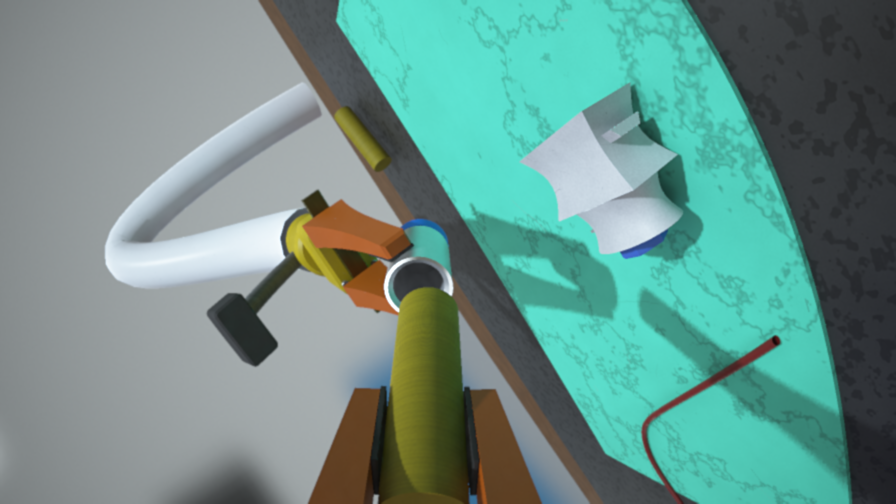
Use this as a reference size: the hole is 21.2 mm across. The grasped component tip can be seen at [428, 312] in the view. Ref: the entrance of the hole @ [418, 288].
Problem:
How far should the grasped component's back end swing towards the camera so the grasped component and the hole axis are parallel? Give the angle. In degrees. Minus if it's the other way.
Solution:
7

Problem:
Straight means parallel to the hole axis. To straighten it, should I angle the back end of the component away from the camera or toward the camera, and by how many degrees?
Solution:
Toward the camera, 7 degrees

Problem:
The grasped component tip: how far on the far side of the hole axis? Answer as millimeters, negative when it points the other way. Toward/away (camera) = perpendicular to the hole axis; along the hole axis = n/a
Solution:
-3

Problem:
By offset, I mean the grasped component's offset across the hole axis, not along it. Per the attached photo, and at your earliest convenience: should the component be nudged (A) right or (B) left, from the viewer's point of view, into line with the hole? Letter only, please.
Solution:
B

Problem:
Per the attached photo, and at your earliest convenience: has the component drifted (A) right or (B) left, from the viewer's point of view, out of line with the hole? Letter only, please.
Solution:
A

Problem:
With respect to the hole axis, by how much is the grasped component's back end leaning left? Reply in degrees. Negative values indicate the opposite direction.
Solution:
1
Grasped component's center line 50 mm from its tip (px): [425, 419]
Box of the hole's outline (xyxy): [392, 264, 444, 311]
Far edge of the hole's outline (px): [418, 311]
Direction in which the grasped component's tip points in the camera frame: [-0.02, -0.47, 0.88]
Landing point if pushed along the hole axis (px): [428, 281]
